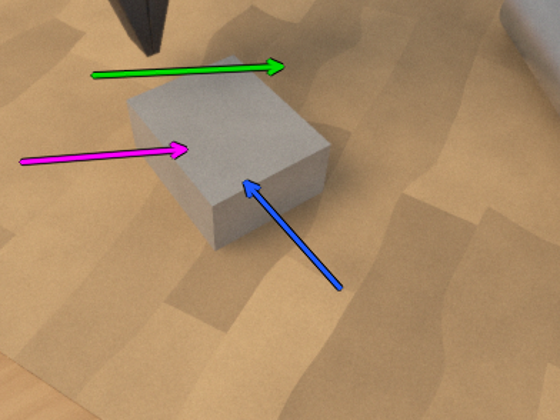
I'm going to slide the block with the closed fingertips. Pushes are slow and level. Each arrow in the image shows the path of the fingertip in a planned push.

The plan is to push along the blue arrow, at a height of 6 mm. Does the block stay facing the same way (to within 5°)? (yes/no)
yes
